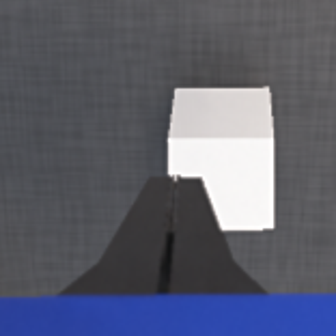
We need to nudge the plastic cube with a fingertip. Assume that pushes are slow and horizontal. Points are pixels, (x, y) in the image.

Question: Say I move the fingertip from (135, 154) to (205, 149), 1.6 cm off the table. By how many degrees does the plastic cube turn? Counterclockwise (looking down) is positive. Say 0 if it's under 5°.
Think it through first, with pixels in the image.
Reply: In the image, it goes mostly right.
The center of mass is at (222, 155). Projected to the push's height, it's at (222, 149).
The push's line passes through the center of mass.
Pushing right, through the center of mass, slides it with almost no turn.
Answer: 0
